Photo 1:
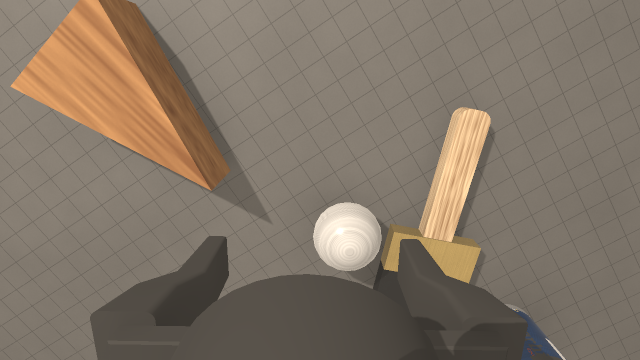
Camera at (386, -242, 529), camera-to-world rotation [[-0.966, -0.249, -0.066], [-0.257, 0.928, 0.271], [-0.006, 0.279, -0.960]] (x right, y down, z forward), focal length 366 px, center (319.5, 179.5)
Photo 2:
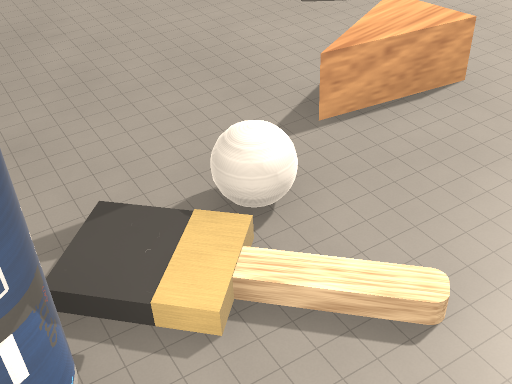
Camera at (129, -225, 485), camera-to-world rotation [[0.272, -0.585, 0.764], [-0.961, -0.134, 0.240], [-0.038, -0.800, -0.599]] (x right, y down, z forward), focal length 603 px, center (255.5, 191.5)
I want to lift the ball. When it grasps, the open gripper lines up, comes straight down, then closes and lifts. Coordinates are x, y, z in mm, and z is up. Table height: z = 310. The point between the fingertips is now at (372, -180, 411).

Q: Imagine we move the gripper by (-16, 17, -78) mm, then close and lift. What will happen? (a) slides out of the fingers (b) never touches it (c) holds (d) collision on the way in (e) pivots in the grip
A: c

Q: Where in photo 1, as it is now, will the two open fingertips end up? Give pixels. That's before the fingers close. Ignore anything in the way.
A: (282, 224) and (388, 225)

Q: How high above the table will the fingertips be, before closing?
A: 23 mm

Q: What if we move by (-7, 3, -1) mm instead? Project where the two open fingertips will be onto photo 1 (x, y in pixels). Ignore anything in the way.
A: (246, 267) and (413, 270)

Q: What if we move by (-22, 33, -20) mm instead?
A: (273, 313) and (412, 315)
